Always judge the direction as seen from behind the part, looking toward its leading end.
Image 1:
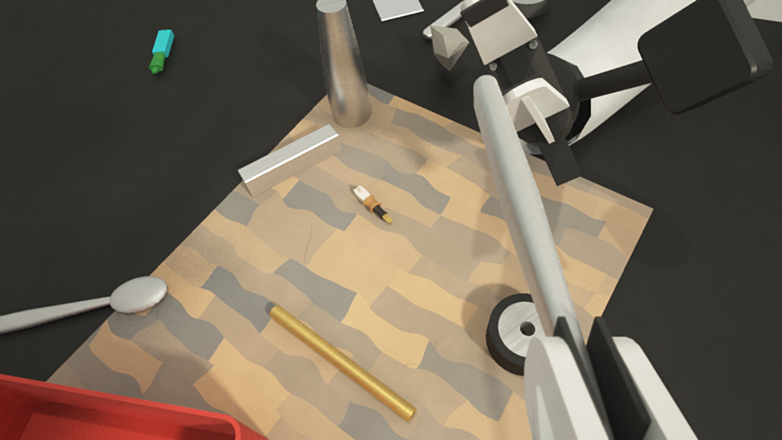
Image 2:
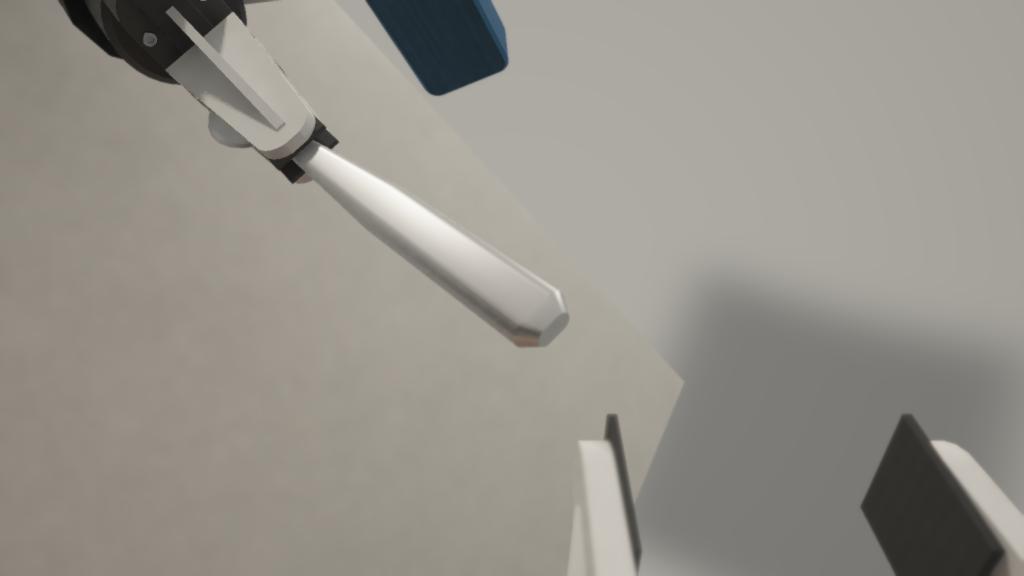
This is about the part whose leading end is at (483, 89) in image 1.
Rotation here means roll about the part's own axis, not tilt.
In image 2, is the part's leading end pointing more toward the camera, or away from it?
Toward
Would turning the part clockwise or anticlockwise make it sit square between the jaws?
Clockwise
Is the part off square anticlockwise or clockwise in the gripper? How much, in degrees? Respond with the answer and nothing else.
Anticlockwise, 6.6 degrees
